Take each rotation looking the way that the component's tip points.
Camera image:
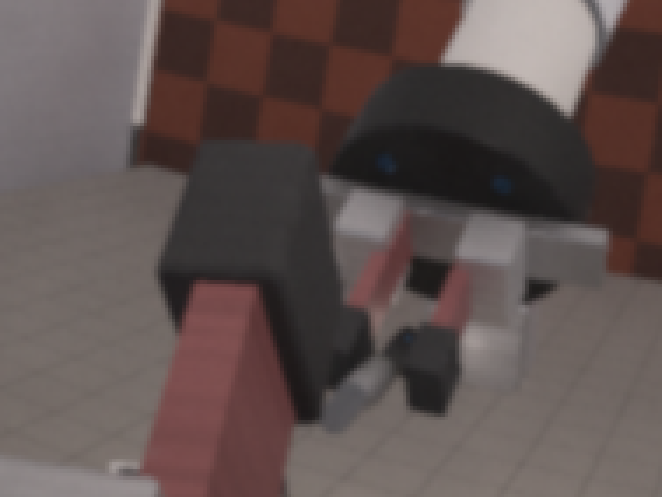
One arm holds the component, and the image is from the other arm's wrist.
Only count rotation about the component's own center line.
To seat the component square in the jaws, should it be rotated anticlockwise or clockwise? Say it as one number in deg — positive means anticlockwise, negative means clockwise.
-28
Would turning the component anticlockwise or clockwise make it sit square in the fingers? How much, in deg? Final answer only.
28 degrees clockwise
